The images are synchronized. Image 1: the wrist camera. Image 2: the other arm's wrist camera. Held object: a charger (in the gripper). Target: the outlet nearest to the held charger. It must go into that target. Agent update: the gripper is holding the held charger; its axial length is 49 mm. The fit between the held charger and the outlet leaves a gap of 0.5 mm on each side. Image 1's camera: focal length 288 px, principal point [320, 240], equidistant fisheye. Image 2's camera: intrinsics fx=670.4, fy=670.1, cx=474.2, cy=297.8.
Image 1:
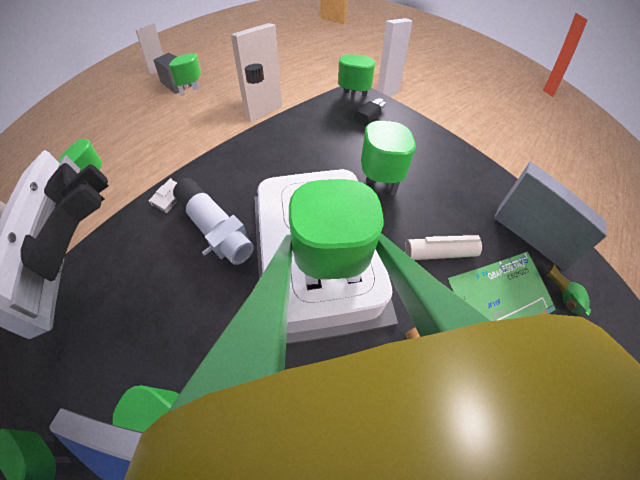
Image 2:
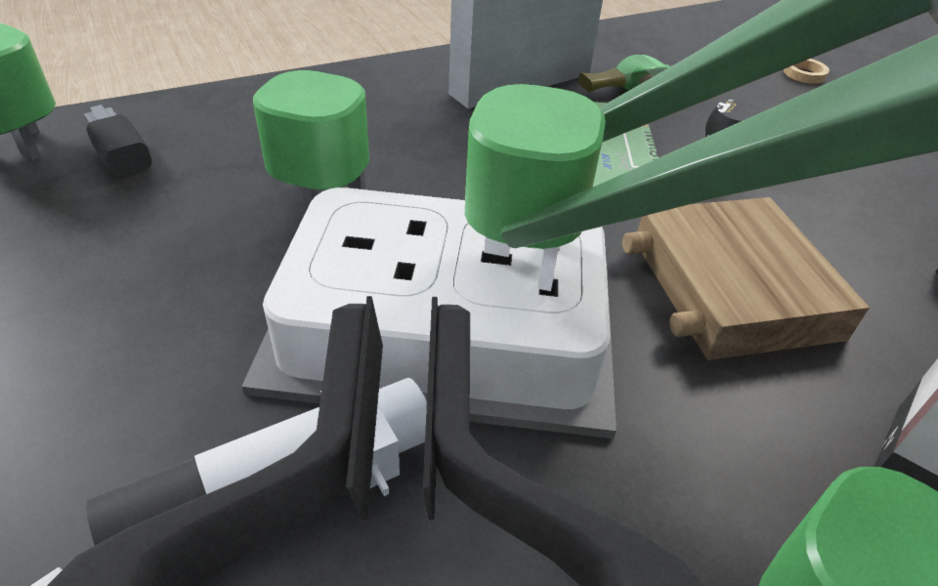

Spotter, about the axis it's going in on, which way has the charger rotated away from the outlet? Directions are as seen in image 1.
Clockwise
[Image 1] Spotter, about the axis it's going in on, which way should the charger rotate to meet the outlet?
Counterclockwise
